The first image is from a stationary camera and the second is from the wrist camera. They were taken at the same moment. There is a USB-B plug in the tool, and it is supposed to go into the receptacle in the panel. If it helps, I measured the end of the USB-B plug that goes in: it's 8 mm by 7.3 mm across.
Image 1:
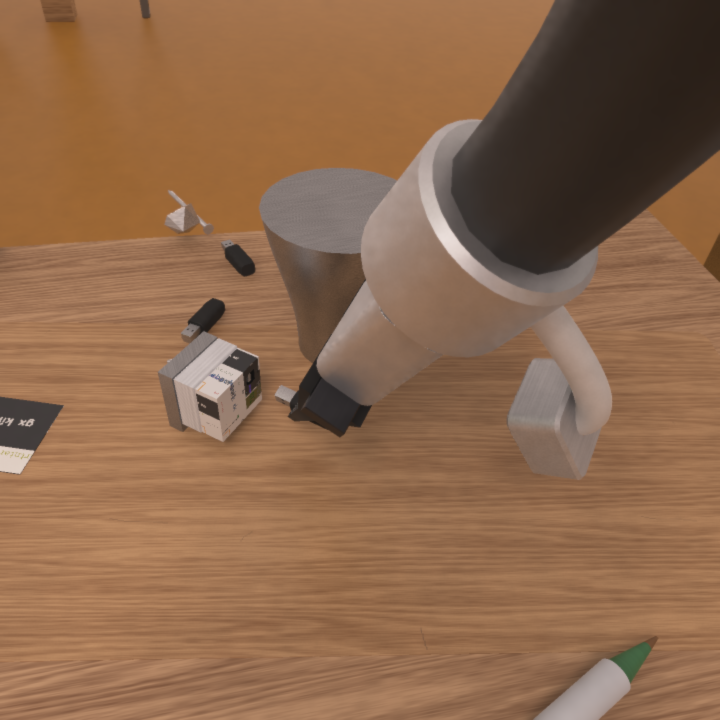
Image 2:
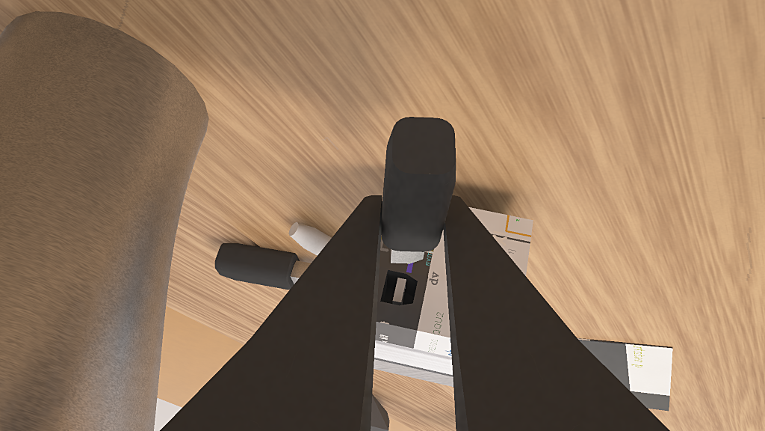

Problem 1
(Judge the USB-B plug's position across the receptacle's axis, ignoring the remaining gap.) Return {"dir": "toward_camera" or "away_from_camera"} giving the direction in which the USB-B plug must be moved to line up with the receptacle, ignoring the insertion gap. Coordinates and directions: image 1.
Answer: {"dir": "toward_camera"}
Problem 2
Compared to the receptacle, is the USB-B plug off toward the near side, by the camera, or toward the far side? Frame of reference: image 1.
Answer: Toward the far side, 1.5 mm.
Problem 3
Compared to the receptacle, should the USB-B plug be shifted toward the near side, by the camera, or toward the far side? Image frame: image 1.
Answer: Toward the near side, 1.5 mm.
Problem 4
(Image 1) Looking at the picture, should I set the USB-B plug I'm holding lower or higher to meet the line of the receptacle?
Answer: higher
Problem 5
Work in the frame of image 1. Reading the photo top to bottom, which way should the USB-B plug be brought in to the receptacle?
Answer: Toward the top
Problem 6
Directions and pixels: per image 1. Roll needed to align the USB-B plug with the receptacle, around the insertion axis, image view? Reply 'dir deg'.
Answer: cw 11
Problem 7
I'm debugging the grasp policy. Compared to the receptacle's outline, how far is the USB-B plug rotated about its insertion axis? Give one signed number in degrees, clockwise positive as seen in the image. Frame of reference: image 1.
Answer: -11°
